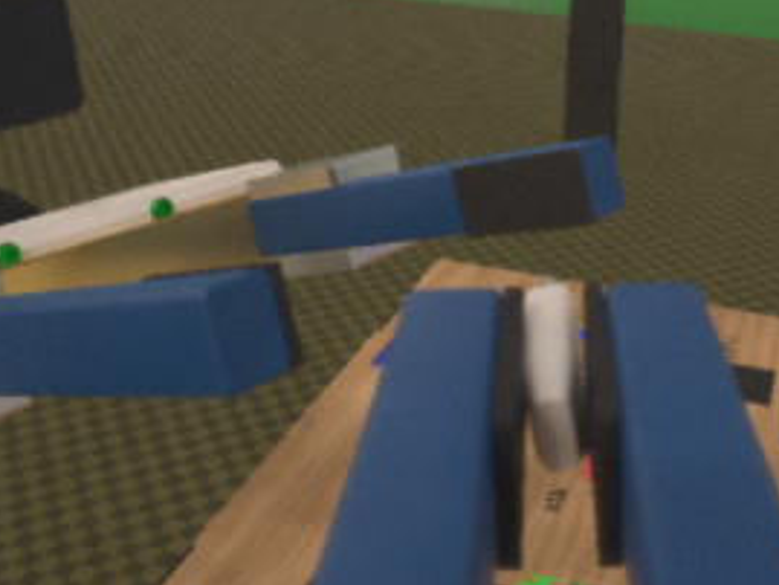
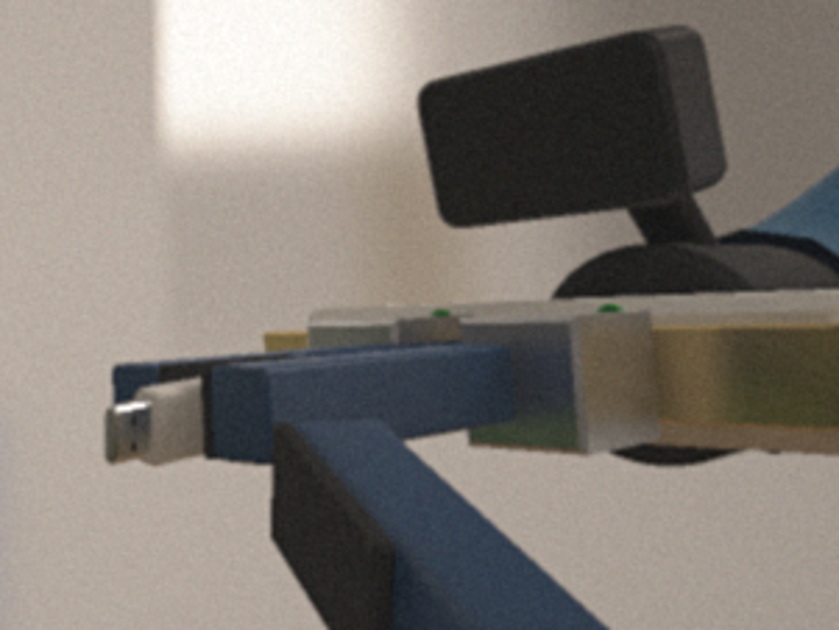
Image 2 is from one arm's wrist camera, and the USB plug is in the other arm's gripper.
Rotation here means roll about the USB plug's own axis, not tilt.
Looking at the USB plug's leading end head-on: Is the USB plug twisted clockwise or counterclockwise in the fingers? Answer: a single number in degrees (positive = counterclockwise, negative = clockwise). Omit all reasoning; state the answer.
-8
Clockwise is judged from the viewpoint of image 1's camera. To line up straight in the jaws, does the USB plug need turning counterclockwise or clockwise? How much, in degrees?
Clockwise, 8°
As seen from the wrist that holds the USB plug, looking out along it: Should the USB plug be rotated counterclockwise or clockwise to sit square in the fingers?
Clockwise
